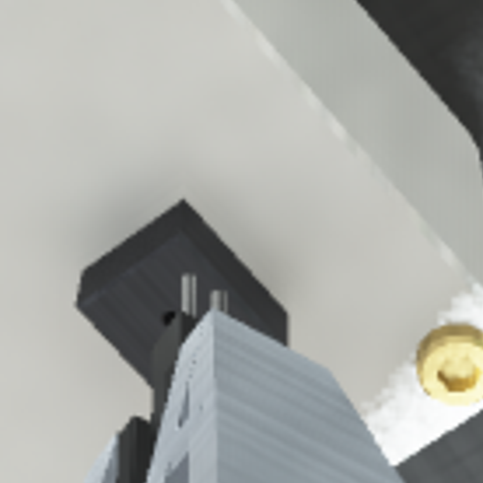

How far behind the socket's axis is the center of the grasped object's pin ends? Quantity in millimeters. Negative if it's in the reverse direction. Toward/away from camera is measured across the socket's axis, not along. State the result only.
-10.9

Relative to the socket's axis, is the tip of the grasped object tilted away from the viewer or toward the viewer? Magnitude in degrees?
Hard to tell from this view: somewhere between 15° toward and 16° away. I'd look again from closer, or from another side.

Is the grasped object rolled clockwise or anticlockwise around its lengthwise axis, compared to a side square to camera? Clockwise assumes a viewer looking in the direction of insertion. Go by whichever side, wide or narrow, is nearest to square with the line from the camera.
clockwise

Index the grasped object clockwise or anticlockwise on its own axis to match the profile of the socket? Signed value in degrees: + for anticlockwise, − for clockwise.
-18

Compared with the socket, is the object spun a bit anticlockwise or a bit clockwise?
anticlockwise
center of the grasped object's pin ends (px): [203, 287]
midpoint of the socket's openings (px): [181, 331]
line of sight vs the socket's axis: 34°
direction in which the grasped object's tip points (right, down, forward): [-0.01, -0.34, 0.94]
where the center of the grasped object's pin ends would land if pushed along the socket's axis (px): [209, 211]
